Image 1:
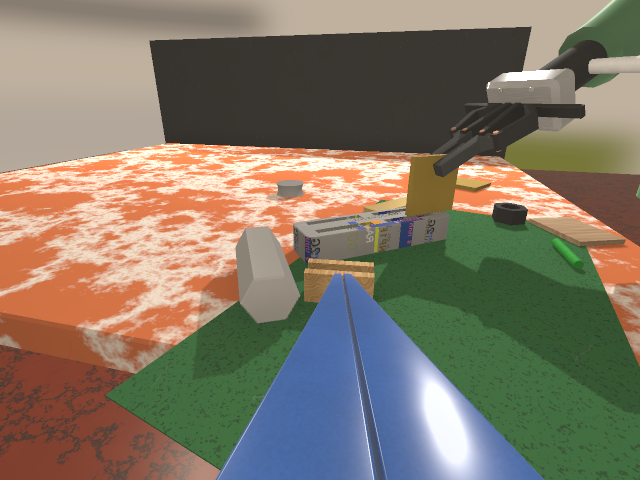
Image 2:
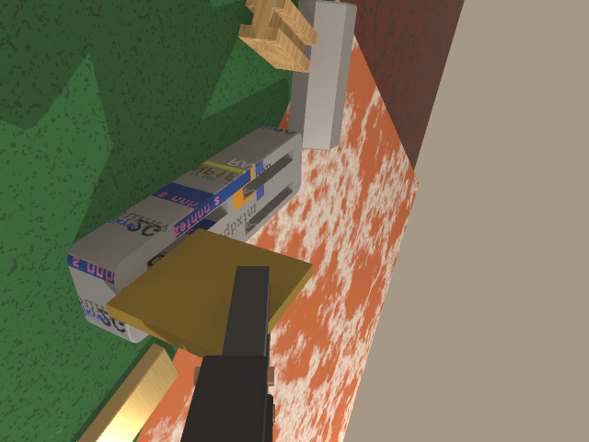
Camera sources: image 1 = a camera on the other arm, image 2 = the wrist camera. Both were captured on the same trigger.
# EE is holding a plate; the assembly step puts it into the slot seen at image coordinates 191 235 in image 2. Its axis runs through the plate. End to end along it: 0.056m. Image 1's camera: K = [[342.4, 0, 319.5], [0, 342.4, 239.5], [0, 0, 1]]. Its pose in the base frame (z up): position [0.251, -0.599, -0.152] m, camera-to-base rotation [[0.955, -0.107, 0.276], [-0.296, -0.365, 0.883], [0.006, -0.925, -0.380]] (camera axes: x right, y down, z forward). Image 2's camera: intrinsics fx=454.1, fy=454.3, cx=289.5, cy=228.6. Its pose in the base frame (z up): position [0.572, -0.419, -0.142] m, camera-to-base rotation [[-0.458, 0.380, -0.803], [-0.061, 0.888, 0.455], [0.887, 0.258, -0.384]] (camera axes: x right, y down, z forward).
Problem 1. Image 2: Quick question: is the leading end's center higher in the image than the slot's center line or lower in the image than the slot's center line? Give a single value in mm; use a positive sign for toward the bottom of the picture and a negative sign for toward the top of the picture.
17.4
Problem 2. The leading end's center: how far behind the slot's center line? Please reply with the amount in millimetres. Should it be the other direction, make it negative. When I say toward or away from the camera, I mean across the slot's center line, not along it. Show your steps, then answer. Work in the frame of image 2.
Image 2: leading end at x=158, y=267, slot at x=191, y=235
Image 1: leading end at x=429, y=212, slot at x=409, y=217
Let g be the gap along the axis, d the offset away from image 2's camera, and s the offset downward in image 2
s ≈ 17.4 mm
In image 2 it looks -8.4 mm out along the axis: 0.83 g + 0.56 d - 0.03 s = -8.4
In image 1 it looks 18.2 mm across the axis (right is positive): -1.0 d + 0.08 s = 18.2
Solving: g = 1.8 mm, d = -16.8 mm
So: -16.8
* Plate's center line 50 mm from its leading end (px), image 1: x=435, y=161
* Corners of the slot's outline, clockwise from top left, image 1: x=383, y=219, x=430, y=212, x=435, y=214, x=387, y=222
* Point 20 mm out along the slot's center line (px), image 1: x=411, y=197
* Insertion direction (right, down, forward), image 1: [-0.01, 0.92, 0.38]
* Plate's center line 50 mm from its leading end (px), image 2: x=264, y=307
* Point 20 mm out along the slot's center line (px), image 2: x=229, y=247
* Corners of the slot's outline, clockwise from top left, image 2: x=145, y=263, x=226, y=200, x=228, y=213, x=149, y=277
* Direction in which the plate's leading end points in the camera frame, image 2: [-0.89, -0.26, 0.39]
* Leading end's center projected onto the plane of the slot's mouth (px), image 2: x=154, y=266
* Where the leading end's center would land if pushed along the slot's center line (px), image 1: x=428, y=213
